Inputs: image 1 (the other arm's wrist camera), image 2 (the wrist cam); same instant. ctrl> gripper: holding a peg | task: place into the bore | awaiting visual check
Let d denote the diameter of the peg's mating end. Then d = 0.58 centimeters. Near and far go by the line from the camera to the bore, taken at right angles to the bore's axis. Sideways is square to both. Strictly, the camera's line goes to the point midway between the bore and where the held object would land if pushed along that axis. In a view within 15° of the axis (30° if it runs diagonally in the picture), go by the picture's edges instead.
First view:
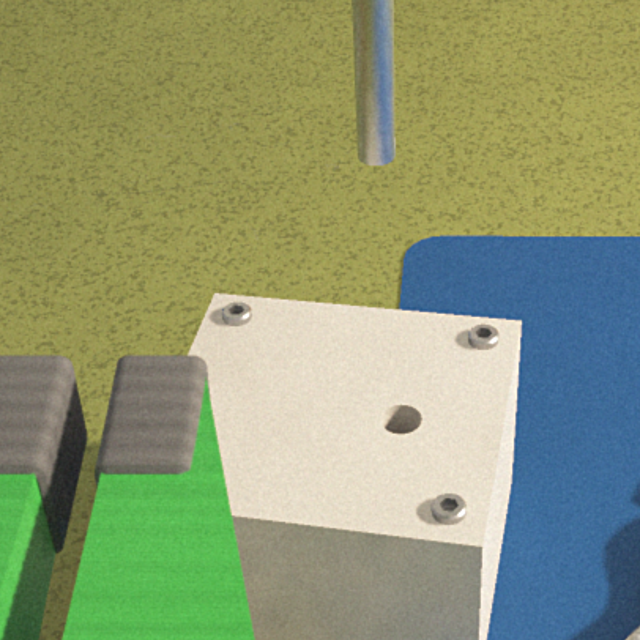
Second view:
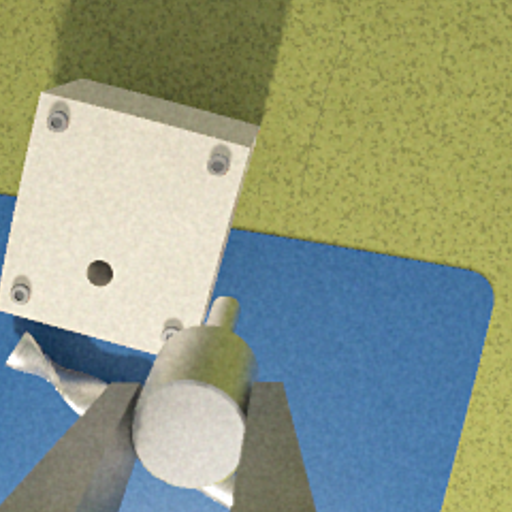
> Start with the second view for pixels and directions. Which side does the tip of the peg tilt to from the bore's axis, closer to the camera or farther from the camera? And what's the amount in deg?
closer, 1°

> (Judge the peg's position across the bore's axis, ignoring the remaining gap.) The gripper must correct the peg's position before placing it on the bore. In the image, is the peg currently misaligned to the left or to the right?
To the right

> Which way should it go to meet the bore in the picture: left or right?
Left
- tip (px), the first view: (376, 155)
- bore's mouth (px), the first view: (401, 419)
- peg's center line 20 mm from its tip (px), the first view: (373, 31)
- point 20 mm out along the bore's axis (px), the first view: (397, 317)
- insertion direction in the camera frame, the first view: [0.06, 0.68, 0.73]
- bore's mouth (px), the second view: (99, 273)
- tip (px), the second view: (226, 309)
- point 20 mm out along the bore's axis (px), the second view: (79, 299)
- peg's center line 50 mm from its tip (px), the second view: (193, 418)
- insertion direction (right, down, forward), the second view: [0.00, -0.39, 0.92]
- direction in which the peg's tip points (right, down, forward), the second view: [0.01, -0.40, 0.91]
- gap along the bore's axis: 26.1 mm
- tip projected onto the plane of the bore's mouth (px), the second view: (236, 274)
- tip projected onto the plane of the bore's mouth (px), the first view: (382, 289)

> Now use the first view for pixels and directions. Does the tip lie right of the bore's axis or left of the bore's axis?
left

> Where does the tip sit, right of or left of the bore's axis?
left
